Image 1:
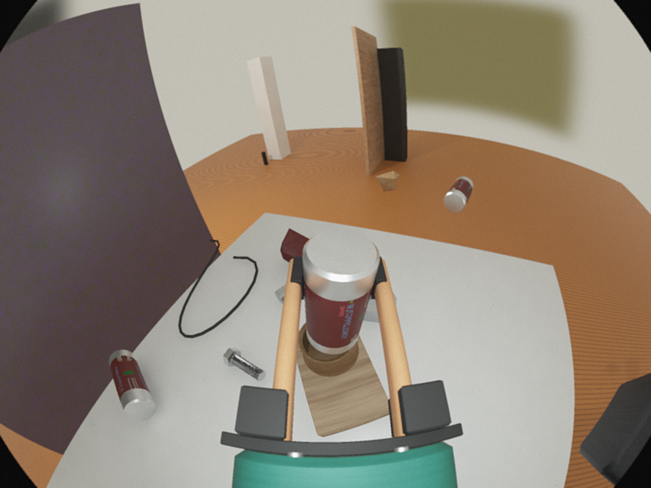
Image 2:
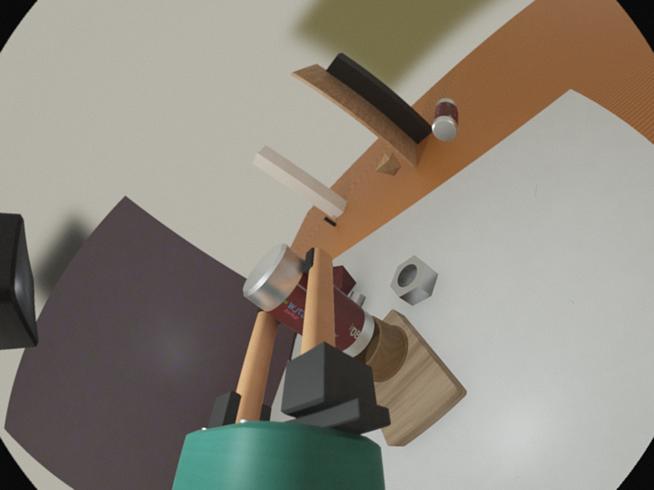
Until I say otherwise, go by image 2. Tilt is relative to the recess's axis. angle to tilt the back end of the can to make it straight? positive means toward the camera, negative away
-7°
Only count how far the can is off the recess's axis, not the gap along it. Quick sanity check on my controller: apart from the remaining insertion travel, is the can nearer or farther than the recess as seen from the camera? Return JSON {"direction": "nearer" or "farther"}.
{"direction": "nearer"}
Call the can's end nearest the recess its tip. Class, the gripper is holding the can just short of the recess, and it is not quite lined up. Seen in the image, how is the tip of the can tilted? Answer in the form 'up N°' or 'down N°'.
down 7°
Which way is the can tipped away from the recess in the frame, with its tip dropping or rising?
dropping
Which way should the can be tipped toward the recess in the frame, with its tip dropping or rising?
rising
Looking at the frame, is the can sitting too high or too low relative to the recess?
Too high
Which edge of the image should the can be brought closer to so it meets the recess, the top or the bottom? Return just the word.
bottom
